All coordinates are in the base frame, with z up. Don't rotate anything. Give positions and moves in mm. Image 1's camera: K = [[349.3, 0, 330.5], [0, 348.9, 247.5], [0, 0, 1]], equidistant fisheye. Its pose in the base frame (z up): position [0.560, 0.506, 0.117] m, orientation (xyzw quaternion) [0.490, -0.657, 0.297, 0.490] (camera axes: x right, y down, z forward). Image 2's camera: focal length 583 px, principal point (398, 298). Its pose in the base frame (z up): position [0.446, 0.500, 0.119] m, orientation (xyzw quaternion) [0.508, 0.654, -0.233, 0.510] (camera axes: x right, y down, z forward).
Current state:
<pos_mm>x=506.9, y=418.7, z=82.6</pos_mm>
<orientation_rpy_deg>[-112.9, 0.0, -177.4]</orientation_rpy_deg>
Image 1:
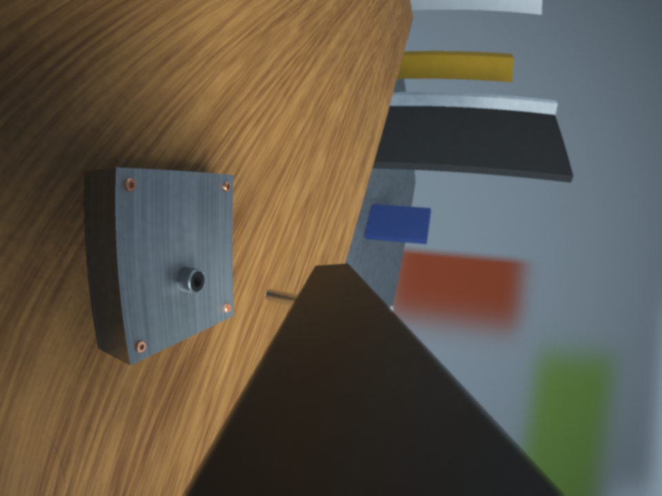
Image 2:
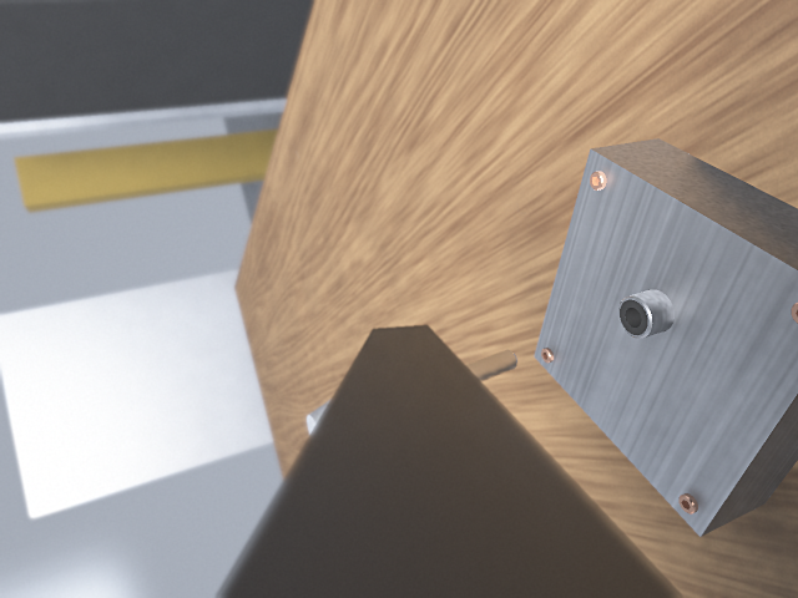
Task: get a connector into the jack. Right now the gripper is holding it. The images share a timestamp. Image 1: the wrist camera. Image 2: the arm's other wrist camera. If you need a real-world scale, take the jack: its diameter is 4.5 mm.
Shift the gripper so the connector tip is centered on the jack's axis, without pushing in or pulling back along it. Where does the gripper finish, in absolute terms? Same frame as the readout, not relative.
x=506.4, y=417.9, z=82.6

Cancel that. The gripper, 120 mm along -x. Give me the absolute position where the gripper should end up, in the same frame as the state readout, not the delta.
x=386.9, y=418.7, z=82.6
